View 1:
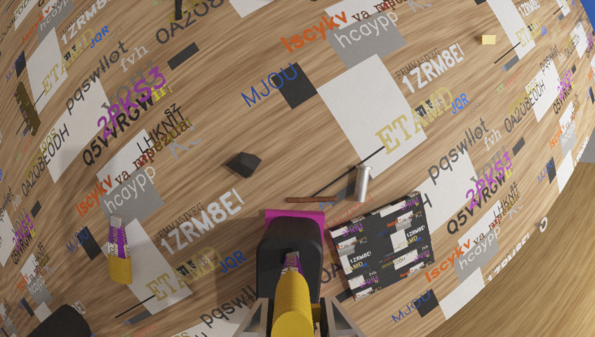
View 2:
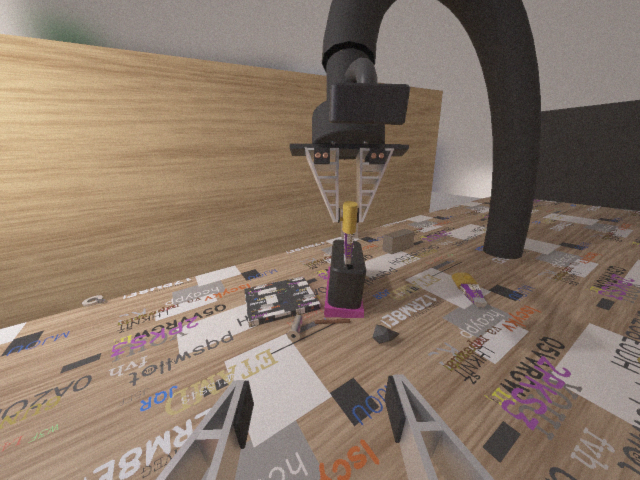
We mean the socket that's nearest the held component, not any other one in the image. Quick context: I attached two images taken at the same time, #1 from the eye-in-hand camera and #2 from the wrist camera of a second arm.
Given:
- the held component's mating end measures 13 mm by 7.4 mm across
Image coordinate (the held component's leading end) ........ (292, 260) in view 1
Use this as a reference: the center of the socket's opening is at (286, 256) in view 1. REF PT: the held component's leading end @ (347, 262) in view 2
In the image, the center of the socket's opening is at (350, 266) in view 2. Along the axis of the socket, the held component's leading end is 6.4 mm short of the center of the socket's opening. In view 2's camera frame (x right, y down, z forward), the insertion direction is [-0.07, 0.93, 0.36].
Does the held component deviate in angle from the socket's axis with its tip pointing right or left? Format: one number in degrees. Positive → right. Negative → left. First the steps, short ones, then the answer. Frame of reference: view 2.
Tip at (347, 262)
50 mm back along its center line: (349, 221)
If it were straight, that would be at (352, 221)
The difference has a component of 2.9 px left
At about 0.91 px/mm, that's 2.9 / 0.91 = 3.2 mm
Its back end leans asin(3.2 / 50) = 4° that way, so its tip points right
Answer: 4
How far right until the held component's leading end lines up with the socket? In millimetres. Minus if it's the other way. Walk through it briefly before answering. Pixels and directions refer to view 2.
Tip at (347, 262), socket at (350, 266)
Gap along the axis ≈ 6.4 mm
Pushed straight in, it lands at (346, 266)
Its miss has a component of 3.6 px left
Scale that way ≈ 0.85 px/mm
Offset = 3.6 / 0.85 = 4.2 mm
Answer: 4.2
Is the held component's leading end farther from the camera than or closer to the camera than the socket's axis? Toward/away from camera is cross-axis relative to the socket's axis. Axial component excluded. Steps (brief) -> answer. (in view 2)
View 2: tip at (347, 262), socket at (350, 266)
View 1: tip at (292, 260), socket at (286, 256)
Let g be the gap along the axis, d the offset away from view 2's camera, and s the offset to the right in view 2
s ≈ -4.2 mm
In view 2 it looks 5.2 mm out along the axis: 0.9 g + 0.44 d = 5.2
In view 1 it looks 1.4 mm out along the axis: 0.42 g + 0.9 d + 0.05 s = 1.4
Solving: g = 6.4 mm, d = -1.2 mm
Answer: closer
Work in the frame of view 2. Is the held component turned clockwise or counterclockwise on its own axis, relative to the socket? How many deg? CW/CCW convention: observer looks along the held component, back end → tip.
counterclockwise, 3 degrees
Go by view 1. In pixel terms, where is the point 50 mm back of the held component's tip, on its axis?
(292, 309)
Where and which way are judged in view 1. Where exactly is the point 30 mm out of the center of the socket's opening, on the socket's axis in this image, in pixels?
(280, 280)
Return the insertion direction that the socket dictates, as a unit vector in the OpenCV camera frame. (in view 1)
[0.05, -0.08, 1.00]
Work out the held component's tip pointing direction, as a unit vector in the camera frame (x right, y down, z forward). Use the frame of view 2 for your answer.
[-0.01, 0.94, 0.35]
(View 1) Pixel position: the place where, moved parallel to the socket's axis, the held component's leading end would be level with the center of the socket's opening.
(293, 256)
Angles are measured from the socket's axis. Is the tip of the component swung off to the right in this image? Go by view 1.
No.
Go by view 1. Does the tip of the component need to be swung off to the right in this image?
Yes.
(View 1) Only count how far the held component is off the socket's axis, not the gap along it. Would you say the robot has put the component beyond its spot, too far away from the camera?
No
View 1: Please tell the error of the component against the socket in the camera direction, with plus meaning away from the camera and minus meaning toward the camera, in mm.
-1.3 mm
